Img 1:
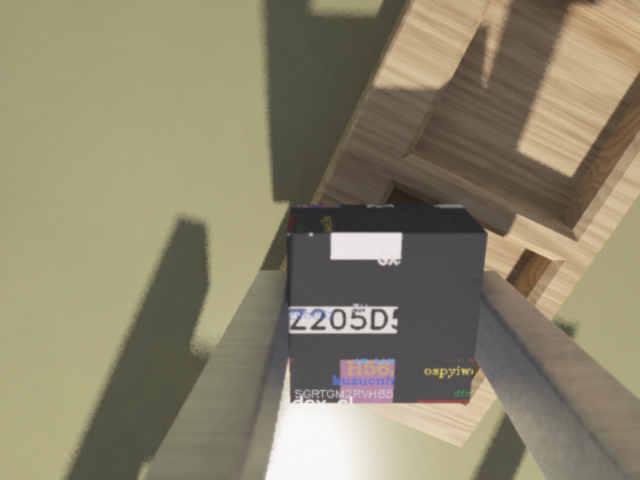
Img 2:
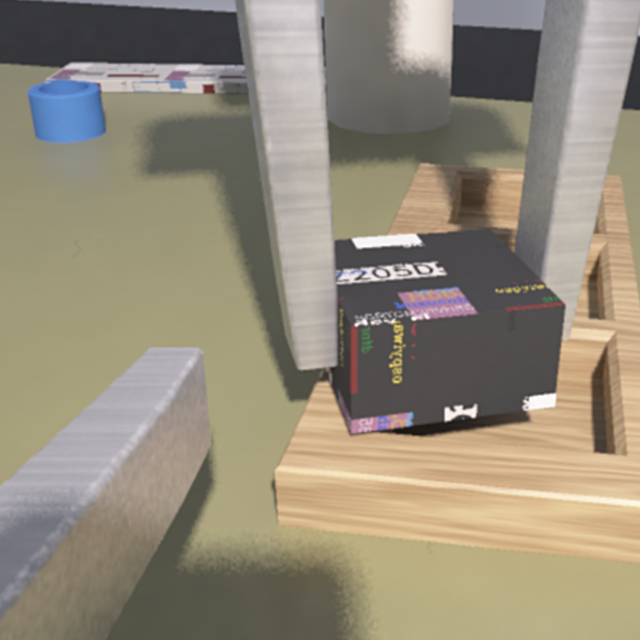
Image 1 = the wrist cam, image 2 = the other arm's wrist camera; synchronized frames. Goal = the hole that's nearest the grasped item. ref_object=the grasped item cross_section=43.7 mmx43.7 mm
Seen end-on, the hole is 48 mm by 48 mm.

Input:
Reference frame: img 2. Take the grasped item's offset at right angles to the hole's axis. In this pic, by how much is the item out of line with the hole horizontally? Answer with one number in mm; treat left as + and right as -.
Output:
+17.5 mm

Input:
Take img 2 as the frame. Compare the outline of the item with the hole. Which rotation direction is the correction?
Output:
Clockwise

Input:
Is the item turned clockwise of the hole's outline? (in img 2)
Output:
No.

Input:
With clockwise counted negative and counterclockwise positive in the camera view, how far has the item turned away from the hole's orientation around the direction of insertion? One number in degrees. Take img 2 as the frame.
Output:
+25°

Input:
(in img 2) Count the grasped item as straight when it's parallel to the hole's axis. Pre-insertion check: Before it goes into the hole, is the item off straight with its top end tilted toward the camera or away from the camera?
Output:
Its top end is tilted 2° away from the camera.

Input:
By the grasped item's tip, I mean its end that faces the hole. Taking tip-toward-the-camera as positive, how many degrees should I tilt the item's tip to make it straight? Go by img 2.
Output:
-2 degrees

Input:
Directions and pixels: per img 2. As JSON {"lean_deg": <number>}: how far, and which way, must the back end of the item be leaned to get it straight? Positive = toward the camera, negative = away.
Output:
{"lean_deg": 2}
